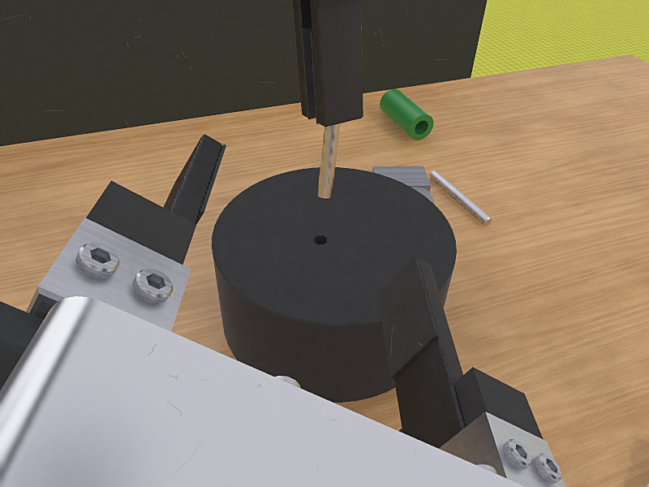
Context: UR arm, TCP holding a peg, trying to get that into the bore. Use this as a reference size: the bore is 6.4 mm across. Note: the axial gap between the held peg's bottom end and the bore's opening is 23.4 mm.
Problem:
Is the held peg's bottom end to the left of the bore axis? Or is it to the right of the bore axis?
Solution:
right

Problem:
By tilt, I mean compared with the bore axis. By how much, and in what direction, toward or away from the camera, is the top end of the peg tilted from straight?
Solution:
15° away from the camera

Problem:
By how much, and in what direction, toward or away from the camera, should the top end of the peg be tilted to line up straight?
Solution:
15° toward the camera

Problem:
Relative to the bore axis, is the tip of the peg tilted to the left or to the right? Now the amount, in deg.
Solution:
left, 4 deg

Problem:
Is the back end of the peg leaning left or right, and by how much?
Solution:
Right, 4°
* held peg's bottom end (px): [324, 197]
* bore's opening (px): [320, 240]
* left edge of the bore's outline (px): [313, 239]
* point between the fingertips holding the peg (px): [332, 117]
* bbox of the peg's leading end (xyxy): [318, 194, 330, 199]
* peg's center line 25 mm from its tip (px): [330, 139]
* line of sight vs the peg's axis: 69 deg
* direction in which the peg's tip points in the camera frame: [-0.10, 0.90, 0.43]
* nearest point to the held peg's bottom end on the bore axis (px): [321, 197]
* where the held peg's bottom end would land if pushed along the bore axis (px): [322, 239]
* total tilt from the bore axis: 15 deg
